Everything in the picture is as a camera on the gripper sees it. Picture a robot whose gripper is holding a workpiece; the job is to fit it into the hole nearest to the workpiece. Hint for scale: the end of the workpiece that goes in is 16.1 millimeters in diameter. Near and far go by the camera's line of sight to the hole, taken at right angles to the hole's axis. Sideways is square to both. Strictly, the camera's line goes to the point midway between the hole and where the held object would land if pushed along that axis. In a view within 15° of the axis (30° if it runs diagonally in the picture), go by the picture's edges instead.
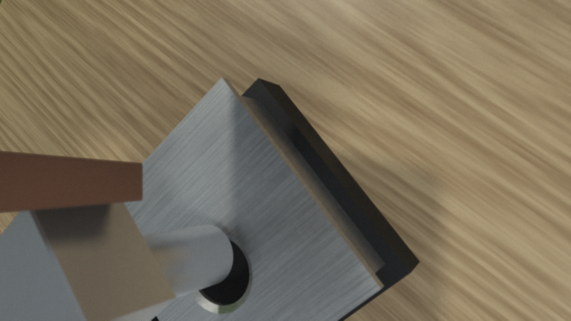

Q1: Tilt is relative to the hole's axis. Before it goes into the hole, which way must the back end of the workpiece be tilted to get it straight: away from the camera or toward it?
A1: The back end must be tilted 2° toward the camera.

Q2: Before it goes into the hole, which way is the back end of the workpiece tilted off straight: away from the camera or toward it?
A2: The back end is tilted 2° away from the camera.

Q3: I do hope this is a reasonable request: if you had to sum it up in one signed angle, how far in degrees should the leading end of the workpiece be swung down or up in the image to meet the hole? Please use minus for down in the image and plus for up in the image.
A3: +2°

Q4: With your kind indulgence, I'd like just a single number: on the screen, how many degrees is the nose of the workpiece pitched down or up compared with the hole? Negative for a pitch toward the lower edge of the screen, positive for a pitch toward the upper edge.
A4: -2°

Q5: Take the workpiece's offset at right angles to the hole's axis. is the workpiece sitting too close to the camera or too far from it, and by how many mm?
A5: too close to the camera, 3 mm

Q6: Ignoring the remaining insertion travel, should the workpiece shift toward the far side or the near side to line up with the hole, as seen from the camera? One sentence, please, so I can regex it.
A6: It should shift toward the far side.

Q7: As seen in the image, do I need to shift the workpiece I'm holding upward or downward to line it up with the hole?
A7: downward
